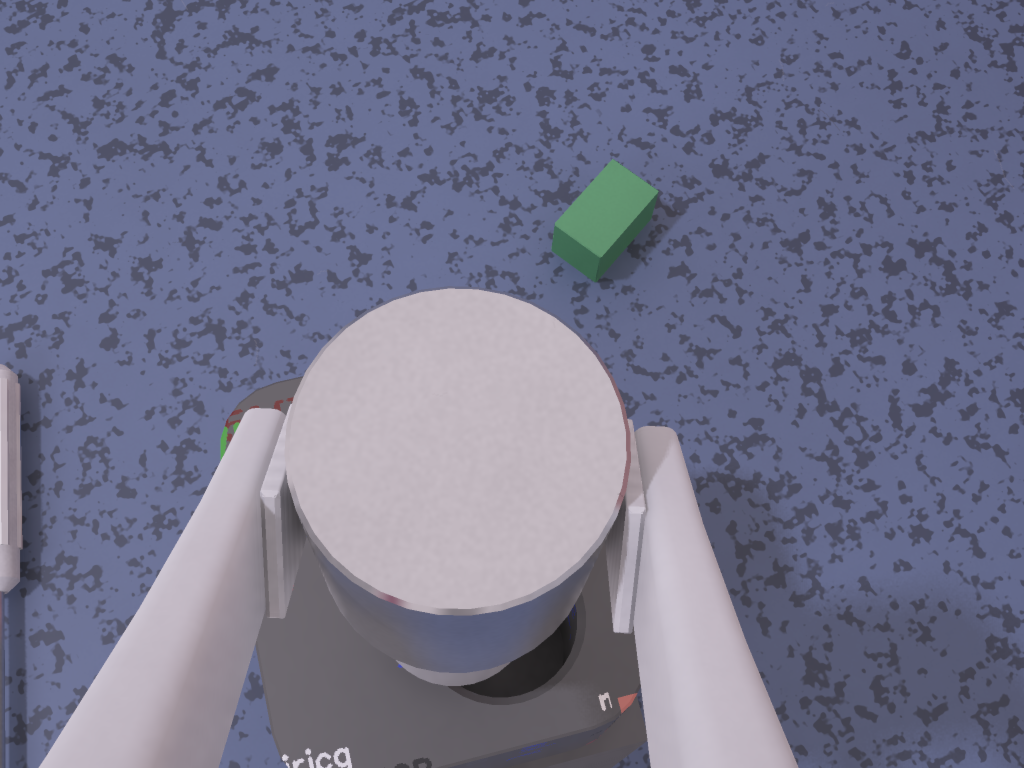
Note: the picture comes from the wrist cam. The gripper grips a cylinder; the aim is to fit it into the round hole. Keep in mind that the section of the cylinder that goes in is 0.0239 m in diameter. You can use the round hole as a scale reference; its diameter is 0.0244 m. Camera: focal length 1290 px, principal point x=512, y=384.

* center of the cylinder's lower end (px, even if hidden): x=454, y=608
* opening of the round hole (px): x=500, y=617
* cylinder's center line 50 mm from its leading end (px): x=456, y=527
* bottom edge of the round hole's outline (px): x=500, y=696
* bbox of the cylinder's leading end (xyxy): [390, 546, 518, 673]
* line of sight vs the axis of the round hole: 11°
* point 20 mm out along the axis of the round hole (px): x=504, y=591
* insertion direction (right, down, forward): [-0.03, 0.36, 0.93]
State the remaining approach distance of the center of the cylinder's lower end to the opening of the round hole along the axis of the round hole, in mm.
Can't tell exactly when looking along the axis: probably 0 to 9 mm. A side view would settle it.
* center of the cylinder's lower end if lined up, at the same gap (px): x=501, y=611
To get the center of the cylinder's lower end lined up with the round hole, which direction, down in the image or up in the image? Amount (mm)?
0 mm
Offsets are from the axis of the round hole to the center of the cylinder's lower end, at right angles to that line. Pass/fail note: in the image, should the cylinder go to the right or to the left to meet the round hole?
To the right
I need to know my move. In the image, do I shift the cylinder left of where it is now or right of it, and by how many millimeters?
Right of it, 7 mm
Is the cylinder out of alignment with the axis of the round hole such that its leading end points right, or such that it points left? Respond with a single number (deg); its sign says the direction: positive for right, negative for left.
-1
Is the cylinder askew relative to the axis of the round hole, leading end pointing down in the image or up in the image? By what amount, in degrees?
0°
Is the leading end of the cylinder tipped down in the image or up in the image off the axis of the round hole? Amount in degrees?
0°
